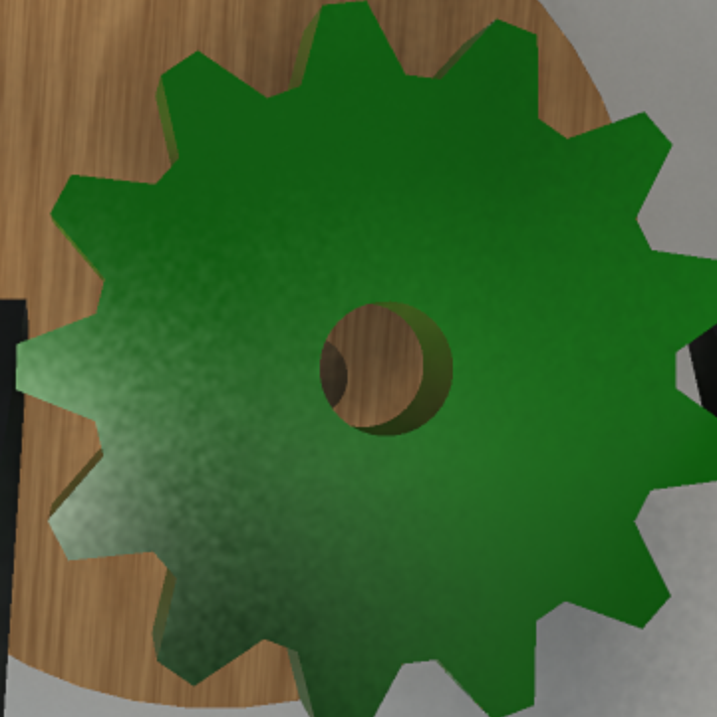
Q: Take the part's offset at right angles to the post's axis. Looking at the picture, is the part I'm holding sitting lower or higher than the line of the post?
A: higher

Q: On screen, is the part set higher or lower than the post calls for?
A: higher

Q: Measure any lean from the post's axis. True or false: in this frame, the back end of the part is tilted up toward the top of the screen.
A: True
